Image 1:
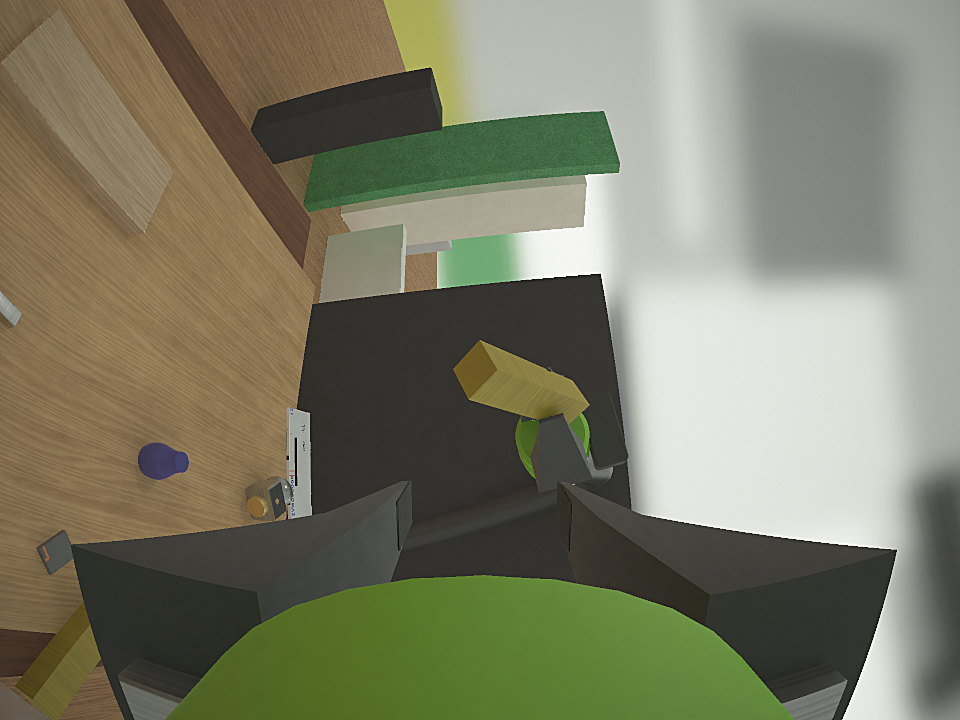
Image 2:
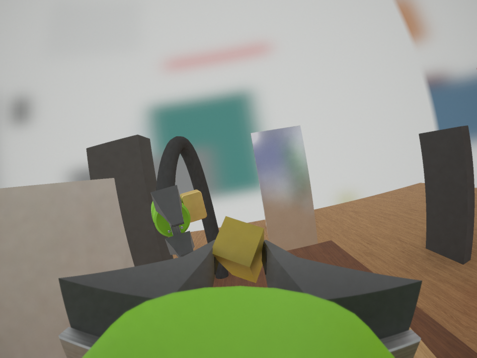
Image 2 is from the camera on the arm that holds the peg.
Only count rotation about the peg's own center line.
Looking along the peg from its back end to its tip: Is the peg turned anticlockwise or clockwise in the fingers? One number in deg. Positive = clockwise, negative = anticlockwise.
20
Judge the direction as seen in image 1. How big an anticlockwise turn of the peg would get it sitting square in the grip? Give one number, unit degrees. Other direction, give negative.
-20
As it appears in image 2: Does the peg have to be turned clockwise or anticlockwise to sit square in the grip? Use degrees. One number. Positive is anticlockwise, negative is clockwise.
20
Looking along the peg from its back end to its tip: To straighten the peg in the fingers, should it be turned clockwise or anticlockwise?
Anticlockwise
